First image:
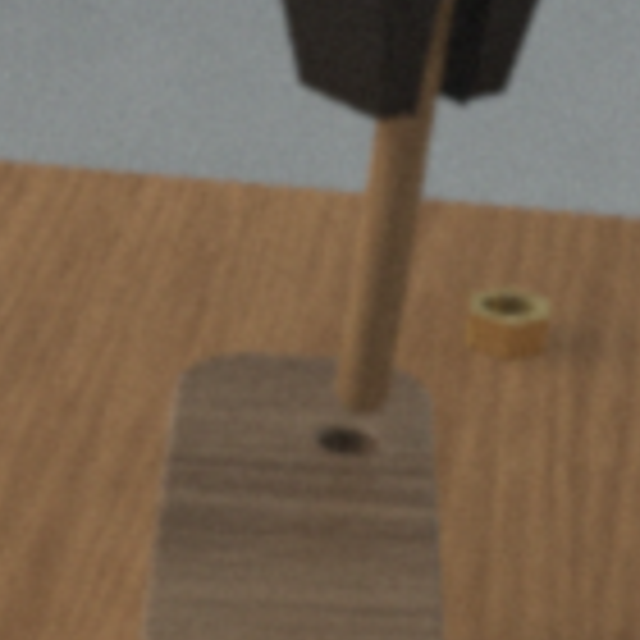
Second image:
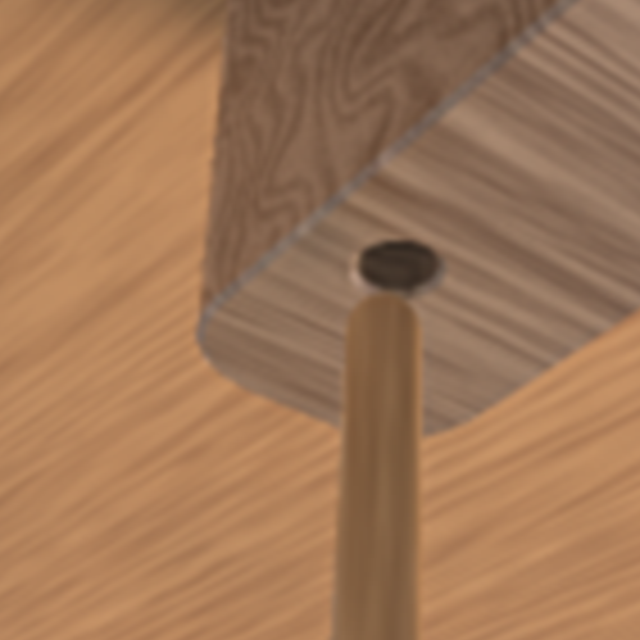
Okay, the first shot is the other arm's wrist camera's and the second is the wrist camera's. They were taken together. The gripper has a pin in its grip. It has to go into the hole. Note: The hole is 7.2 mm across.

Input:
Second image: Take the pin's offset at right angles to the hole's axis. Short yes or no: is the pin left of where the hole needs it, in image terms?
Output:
Yes
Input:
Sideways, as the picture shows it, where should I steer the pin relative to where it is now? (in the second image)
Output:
Further right
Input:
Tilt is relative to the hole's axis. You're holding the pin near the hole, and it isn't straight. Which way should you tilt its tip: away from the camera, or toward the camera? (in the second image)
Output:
toward
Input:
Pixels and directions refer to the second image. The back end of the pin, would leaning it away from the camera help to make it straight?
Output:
Yes
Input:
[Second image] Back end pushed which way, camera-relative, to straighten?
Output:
Away from the camera.
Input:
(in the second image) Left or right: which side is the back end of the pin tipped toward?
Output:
Left
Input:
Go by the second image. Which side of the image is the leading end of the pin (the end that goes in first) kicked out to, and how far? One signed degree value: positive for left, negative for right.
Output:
-2°
